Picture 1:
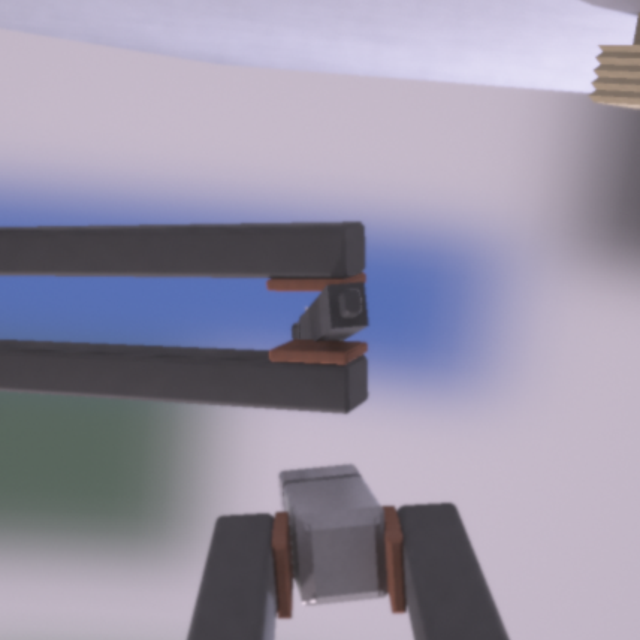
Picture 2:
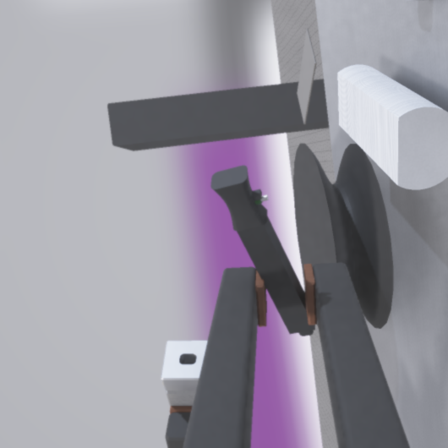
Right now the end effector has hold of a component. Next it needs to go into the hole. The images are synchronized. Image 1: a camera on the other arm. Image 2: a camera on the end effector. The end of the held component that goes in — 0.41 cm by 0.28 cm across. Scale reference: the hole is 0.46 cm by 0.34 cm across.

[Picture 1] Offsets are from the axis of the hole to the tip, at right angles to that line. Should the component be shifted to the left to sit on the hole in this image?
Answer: Yes
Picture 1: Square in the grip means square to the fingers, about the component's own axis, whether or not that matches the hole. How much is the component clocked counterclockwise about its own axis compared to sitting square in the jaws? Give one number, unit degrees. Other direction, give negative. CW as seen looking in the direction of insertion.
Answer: -1.7
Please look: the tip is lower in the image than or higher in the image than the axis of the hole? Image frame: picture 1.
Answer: higher
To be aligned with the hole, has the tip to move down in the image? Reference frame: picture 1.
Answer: yes
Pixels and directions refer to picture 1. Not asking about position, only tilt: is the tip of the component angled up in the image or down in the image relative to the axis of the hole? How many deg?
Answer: up, 15.5 degrees
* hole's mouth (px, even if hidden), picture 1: (319, 507)
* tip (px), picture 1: (352, 301)
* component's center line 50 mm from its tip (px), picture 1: (312, 336)
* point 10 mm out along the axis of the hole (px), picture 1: (311, 489)
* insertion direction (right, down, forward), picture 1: [0.06, 0.21, -0.98]
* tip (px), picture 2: (306, 332)
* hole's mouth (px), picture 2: (187, 358)
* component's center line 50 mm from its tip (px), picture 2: (244, 208)
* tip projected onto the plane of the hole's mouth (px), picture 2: (307, 334)
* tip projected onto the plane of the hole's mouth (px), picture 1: (354, 302)
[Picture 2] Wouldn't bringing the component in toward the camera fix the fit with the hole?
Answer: Yes
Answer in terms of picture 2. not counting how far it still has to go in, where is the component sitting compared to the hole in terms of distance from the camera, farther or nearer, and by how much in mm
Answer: farther, 2.6 mm
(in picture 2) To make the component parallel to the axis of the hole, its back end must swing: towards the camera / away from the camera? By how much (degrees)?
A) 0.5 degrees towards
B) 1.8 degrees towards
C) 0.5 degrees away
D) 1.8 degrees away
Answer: B
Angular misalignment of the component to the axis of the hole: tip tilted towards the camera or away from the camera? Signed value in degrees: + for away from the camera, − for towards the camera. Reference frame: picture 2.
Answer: -1.8
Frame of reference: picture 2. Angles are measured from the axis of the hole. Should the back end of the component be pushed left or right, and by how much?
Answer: Right, 15.4°
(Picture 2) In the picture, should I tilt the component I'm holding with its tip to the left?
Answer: Yes
